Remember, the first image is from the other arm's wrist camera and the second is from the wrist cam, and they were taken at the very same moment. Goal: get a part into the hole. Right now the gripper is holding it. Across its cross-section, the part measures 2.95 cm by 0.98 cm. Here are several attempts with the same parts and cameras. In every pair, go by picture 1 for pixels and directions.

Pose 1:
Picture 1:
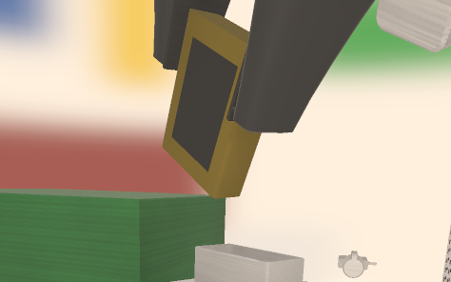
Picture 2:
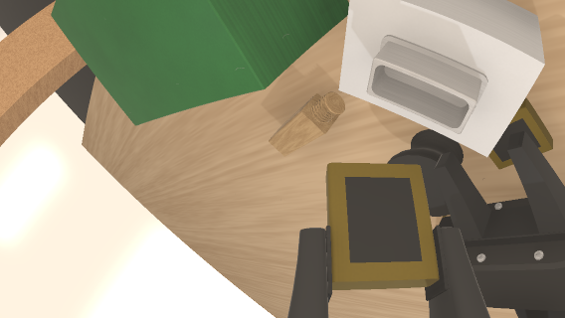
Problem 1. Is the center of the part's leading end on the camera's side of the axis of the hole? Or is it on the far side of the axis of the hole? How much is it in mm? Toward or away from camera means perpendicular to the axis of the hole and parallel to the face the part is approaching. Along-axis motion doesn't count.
7.4 mm to the camera's side
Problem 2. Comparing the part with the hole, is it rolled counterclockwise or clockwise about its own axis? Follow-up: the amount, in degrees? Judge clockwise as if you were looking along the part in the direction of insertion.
0.2 degrees counterclockwise
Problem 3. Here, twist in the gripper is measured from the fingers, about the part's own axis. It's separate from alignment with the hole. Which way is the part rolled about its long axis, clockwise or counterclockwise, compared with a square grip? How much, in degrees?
0.0 degrees
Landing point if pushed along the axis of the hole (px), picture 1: (197, 254)

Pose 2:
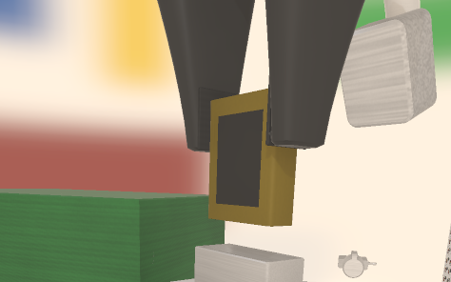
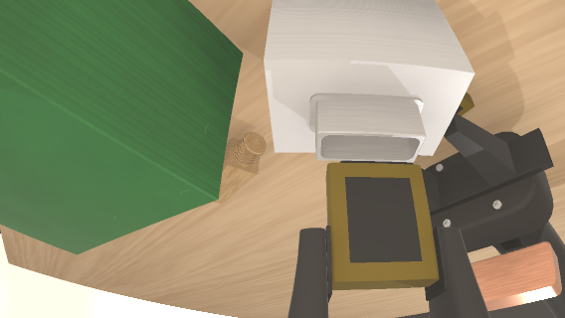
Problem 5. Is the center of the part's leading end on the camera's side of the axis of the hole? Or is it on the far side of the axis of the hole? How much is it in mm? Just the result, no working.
0.0 mm
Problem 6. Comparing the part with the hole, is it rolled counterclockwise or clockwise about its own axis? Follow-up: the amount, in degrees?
0.0 degrees
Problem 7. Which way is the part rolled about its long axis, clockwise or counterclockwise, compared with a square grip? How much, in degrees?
0.0 degrees
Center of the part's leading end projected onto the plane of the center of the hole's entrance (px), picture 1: (246, 251)

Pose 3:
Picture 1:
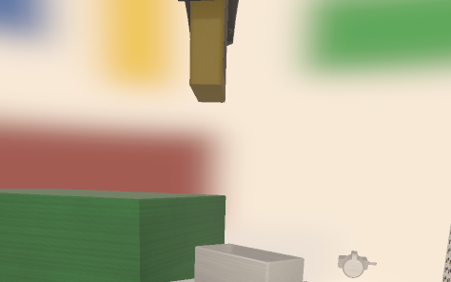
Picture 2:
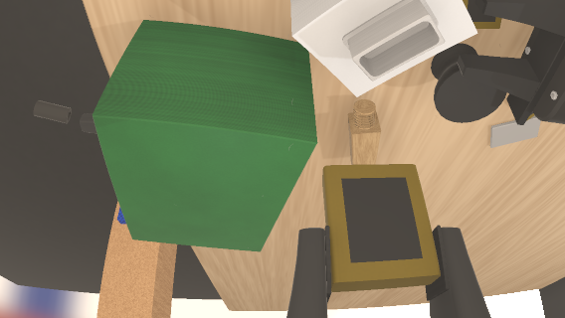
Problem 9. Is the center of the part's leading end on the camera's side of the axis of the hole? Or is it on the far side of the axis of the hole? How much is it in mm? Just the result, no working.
18.9 mm to the far side
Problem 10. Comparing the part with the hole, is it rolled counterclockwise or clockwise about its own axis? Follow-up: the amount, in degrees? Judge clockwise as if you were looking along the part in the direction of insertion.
40.9 degrees clockwise
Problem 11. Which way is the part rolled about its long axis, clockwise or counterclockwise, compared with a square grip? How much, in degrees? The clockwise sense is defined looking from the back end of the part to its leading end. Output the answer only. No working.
0.1 degrees counterclockwise
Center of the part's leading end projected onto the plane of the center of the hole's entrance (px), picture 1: (205, 242)

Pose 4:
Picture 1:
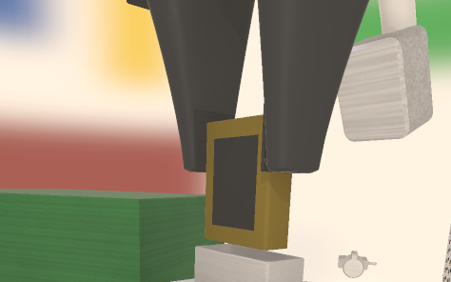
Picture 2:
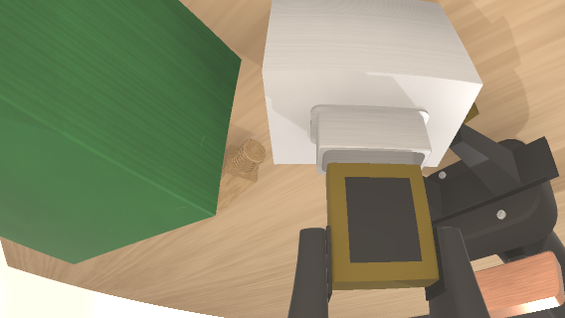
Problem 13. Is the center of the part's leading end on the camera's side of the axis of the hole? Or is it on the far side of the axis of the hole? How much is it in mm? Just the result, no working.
0.6 mm to the camera's side
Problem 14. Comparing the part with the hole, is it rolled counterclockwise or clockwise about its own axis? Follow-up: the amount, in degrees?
0.0 degrees
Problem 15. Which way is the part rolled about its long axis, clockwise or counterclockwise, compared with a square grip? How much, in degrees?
0.0 degrees
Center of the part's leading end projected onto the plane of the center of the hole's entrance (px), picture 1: (243, 251)

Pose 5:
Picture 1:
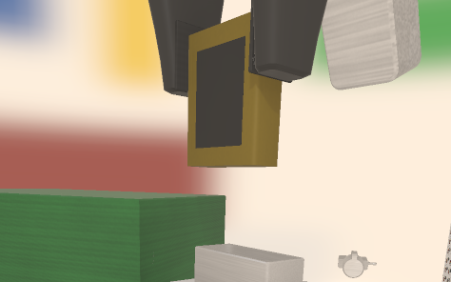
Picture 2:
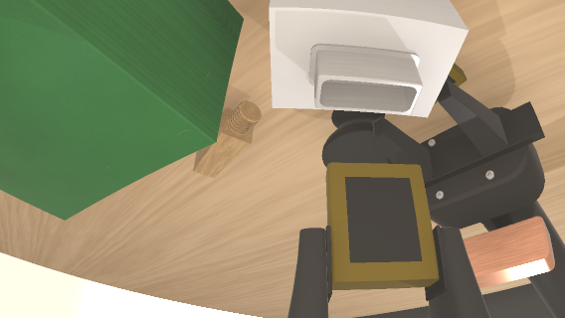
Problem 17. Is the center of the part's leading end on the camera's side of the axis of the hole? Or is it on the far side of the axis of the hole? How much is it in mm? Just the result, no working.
5.7 mm to the camera's side
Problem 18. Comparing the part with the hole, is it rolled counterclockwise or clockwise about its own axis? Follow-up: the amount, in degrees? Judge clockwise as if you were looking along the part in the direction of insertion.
2.6 degrees counterclockwise
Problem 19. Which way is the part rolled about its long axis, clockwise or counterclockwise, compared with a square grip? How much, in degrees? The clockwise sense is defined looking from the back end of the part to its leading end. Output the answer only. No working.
0.0 degrees
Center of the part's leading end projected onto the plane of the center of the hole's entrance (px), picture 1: (226, 253)
